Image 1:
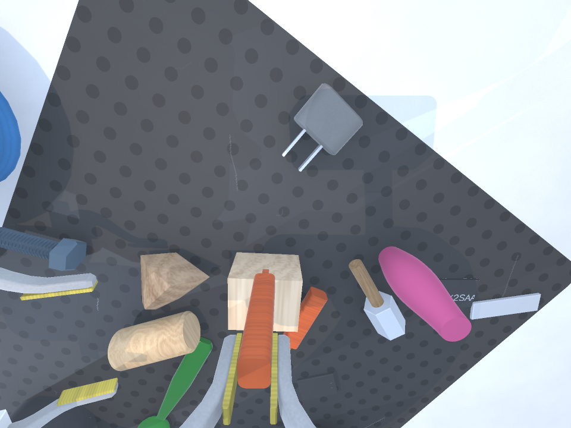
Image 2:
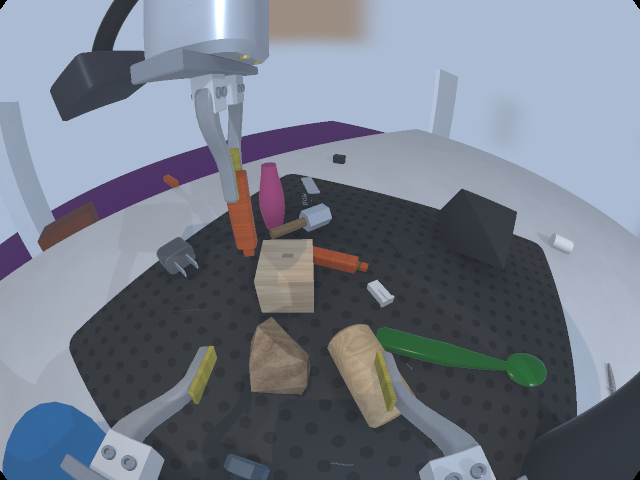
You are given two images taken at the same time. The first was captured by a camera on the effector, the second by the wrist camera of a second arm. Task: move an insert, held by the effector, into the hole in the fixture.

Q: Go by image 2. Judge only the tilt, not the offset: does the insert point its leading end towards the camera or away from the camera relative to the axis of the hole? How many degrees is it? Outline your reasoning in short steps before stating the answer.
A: If it were straight, the insert would be seen about 51° from end-on
It's seen about 50° from end-on
Its rear end leans 51 - 50 = 1° towards the camera, so its leading end points away from the camera
Answer: 1° away
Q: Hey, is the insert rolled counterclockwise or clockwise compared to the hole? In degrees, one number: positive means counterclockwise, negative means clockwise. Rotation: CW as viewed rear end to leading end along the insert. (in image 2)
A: 2
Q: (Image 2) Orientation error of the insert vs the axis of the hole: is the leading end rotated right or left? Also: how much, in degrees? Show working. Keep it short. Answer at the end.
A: Leading end at (249, 254)
30 mm back along its center line: (241, 216)
If it were straight, that would be at (241, 216)
The difference has a component of 0.2 px left
At about 1.64 px/mm, that's 0.2 / 1.64 = 0.1 mm
Its rear end leans asin(0.1 / 30) = 0° that way
Answer: 0°
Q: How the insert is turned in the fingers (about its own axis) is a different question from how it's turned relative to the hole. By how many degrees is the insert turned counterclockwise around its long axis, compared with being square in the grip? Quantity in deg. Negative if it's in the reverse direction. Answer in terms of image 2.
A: 0
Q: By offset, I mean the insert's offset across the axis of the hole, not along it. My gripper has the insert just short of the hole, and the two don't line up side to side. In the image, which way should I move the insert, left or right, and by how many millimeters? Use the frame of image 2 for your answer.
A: Right, 25.7 mm
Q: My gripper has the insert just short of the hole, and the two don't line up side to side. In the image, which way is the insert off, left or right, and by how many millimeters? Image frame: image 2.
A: Left, 25.7 mm
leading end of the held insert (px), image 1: (265, 274)
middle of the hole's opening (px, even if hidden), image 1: (269, 308)
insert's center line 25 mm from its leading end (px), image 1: (262, 305)
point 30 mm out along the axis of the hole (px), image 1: (267, 351)
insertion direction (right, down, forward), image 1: [-0.03, -0.32, 0.95]
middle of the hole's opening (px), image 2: (288, 255)
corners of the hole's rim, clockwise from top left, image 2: (282, 253), (293, 253), (293, 257), (282, 257)
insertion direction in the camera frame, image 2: [-0.01, 0.80, 0.60]
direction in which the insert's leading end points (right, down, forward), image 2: [-0.01, 0.79, 0.62]
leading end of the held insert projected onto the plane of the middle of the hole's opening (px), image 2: (250, 258)
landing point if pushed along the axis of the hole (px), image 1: (266, 270)
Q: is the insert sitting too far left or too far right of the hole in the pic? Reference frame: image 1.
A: too far left
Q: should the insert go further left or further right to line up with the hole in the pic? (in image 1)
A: further right
